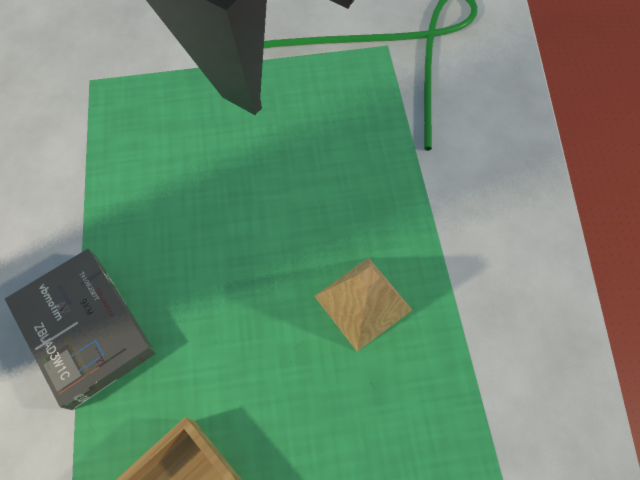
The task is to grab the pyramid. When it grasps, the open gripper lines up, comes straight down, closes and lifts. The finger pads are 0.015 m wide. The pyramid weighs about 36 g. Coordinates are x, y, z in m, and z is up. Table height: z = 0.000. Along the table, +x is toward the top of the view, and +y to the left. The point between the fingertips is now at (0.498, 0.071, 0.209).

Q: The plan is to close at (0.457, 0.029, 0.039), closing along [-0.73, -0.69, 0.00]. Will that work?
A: Yes
